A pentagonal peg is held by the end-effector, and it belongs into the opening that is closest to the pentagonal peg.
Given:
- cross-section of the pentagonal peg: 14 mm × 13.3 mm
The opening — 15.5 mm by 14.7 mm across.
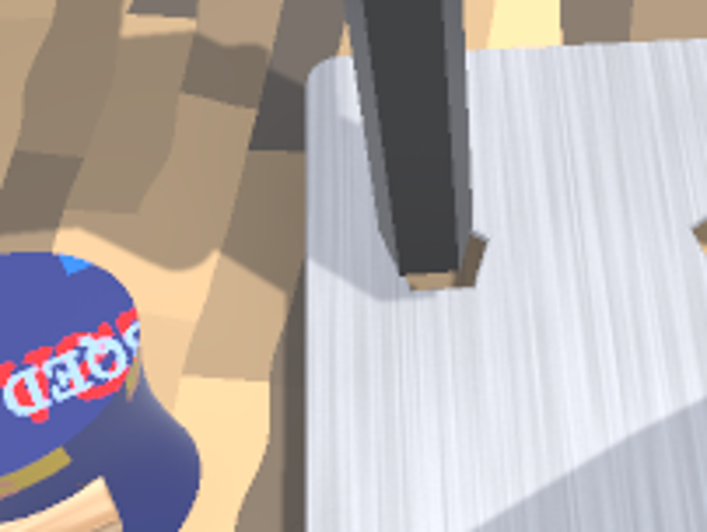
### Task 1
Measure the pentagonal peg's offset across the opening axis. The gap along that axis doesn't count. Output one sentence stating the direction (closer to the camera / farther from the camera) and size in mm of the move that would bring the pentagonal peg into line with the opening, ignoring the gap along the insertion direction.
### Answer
Move it 5.7 mm farther from the camera.
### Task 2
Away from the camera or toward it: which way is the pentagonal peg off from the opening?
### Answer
toward
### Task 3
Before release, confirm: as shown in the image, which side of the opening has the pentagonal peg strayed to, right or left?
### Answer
Left
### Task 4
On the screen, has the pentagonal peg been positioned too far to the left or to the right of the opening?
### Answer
It has been positioned too far to the left.
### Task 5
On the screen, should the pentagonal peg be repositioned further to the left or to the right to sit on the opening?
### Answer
It should be repositioned further to the right.
